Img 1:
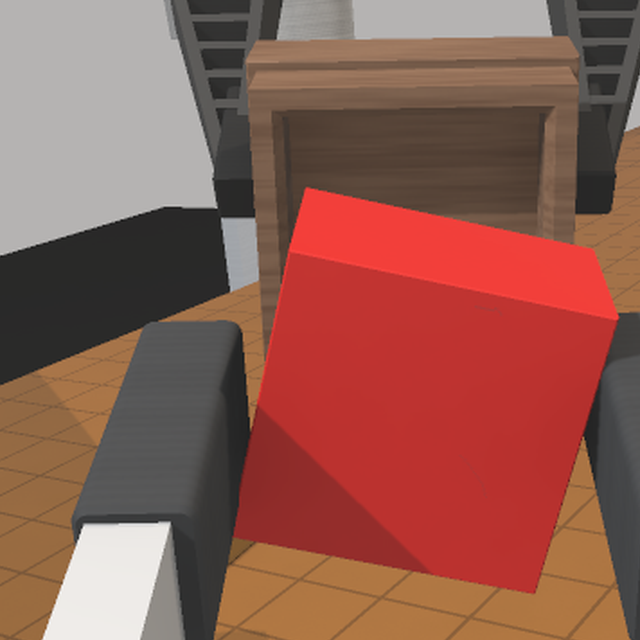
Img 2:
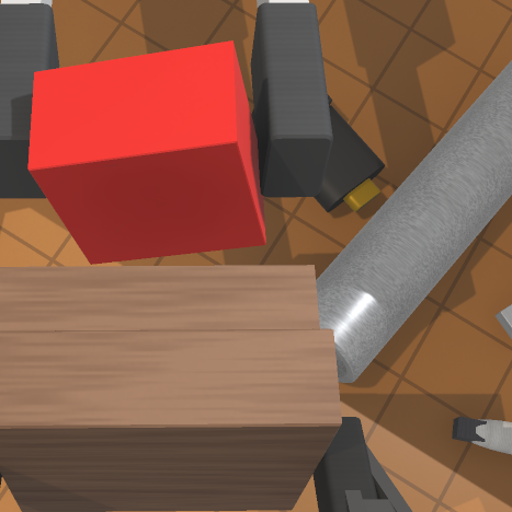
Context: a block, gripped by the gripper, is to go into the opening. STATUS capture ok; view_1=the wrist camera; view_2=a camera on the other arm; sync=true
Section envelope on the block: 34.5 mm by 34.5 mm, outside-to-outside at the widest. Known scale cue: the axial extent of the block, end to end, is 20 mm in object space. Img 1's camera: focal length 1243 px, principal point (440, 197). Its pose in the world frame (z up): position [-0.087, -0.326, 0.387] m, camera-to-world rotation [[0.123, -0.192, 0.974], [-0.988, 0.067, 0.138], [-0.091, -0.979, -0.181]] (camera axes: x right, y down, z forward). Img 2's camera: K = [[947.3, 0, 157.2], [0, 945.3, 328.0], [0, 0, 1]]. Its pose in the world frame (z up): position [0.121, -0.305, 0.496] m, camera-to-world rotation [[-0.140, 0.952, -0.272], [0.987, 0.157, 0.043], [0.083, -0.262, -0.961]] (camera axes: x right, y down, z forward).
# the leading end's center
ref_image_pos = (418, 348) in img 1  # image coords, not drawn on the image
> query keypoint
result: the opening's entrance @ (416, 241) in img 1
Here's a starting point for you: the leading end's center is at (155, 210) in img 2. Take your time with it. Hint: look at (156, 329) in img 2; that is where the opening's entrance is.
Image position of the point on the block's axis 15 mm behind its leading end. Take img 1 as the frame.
(418, 408)
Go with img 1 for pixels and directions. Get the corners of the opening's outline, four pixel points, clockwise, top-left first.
(281, 119), (546, 115), (541, 353), (294, 358)
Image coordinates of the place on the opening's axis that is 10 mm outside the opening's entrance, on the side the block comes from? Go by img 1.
(417, 268)
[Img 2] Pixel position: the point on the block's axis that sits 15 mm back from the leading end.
(155, 139)
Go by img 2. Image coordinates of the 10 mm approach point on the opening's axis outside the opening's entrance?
(155, 274)
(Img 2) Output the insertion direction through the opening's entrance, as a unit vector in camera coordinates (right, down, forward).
[0.01, 0.91, -0.41]
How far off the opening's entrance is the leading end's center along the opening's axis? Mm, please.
24.9 mm
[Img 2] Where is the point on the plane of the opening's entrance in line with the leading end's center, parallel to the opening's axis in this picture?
(156, 340)
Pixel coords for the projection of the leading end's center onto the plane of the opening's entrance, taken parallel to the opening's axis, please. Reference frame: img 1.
(416, 269)
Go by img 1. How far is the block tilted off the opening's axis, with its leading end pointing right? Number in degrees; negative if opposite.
1
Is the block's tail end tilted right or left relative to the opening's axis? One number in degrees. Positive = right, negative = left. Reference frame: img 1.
-1
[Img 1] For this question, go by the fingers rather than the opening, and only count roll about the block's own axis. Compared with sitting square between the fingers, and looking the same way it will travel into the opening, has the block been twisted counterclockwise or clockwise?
clockwise
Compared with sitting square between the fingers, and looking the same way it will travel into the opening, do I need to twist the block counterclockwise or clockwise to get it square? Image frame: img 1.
counterclockwise
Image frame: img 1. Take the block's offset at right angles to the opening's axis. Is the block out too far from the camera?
Yes
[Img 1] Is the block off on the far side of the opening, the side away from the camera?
Yes
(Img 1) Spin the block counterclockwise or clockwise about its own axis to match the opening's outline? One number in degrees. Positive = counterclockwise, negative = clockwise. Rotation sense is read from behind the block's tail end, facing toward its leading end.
14
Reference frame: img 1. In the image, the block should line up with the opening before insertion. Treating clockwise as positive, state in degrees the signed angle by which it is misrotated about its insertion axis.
+14°
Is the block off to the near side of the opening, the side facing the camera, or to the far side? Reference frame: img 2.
far
